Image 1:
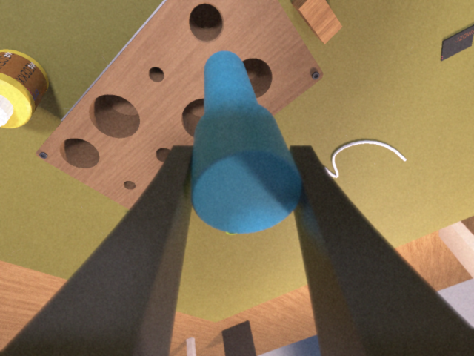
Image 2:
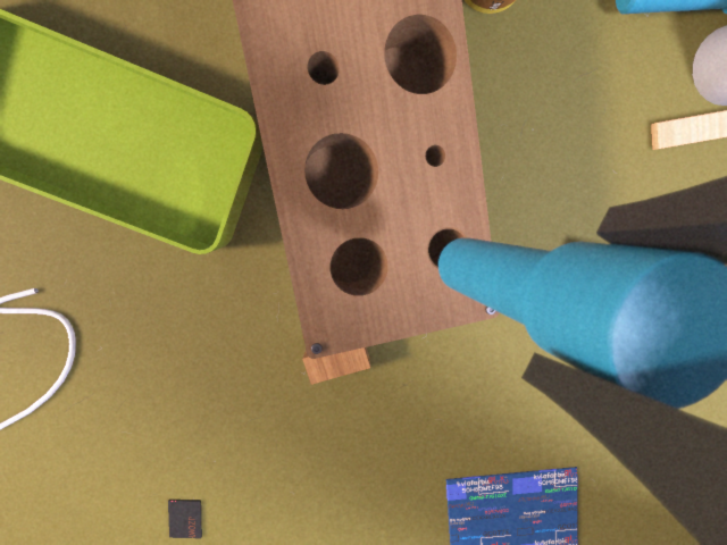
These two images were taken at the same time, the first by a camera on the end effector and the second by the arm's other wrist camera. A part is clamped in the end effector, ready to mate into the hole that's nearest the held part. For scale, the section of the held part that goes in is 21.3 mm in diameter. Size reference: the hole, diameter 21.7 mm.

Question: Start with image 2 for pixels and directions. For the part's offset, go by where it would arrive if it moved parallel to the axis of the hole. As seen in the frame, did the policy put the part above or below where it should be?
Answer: Below

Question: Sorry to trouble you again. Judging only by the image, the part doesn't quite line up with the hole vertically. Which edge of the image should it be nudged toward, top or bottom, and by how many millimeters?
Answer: Top, 4.8 mm

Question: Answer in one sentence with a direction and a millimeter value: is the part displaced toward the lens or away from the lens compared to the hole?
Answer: It is displaced 14.4 mm toward the lens.

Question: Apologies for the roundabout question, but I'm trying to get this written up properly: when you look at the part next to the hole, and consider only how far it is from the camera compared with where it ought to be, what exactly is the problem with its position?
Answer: It's too close to the camera
